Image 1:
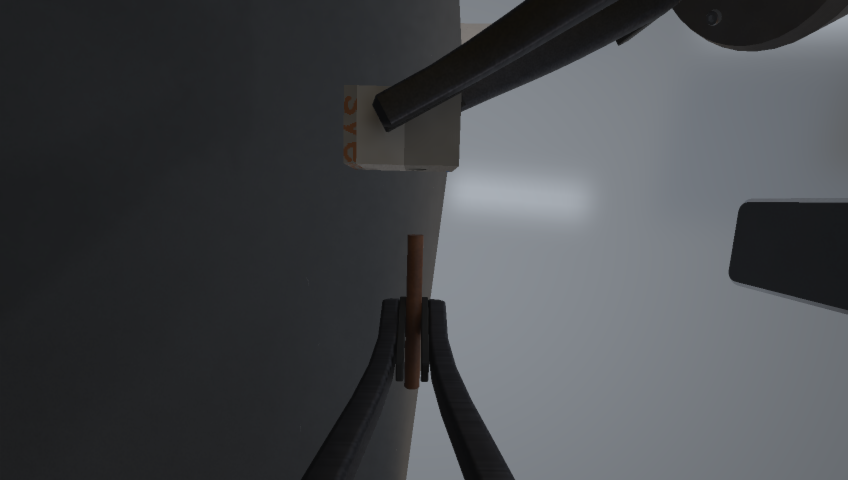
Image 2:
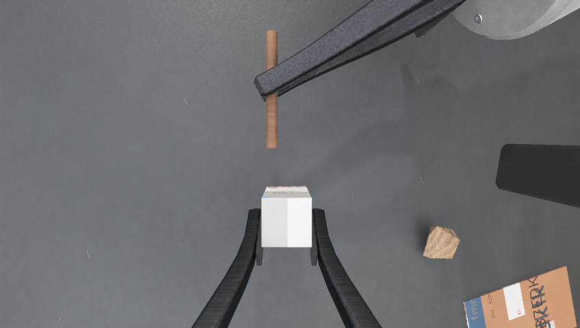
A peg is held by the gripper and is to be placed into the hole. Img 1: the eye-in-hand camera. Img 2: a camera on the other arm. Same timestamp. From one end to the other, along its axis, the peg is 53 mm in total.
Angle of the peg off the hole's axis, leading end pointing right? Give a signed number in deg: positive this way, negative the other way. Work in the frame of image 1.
0

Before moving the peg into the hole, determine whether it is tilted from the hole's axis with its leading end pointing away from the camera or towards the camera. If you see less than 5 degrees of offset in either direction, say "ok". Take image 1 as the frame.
ok

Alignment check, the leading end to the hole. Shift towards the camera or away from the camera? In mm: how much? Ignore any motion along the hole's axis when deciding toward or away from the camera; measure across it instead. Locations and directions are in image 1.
Towards, 3.5 mm

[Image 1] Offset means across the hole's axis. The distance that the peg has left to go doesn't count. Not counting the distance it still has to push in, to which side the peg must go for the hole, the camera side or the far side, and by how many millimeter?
To the camera side, 3.5 mm.
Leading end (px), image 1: x=415, y=234
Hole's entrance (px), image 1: x=417, y=169
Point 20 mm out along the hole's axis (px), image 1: x=415, y=231
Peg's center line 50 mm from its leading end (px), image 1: x=412, y=377
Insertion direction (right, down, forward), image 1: [0.03, -1.00, -0.09]
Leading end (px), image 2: x=272, y=147
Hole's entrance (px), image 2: x=279, y=192
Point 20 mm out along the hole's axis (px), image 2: x=279, y=151
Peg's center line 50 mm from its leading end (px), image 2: x=271, y=39
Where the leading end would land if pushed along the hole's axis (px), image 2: x=272, y=192
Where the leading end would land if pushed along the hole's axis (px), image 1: x=417, y=170
